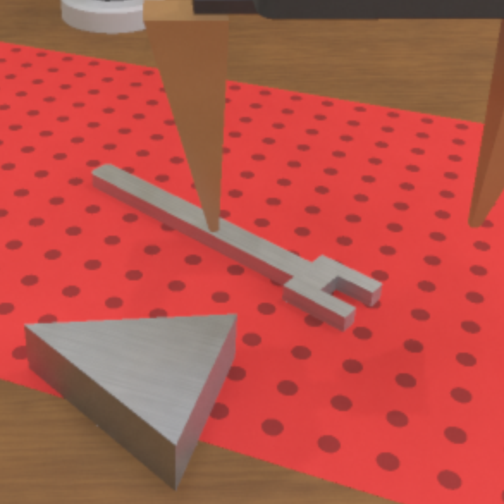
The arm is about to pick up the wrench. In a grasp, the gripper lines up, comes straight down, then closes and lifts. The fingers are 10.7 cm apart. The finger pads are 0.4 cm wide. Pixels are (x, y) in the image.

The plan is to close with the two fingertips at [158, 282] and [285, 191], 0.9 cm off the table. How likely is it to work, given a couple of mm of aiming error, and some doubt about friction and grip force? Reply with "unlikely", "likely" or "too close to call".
too close to call
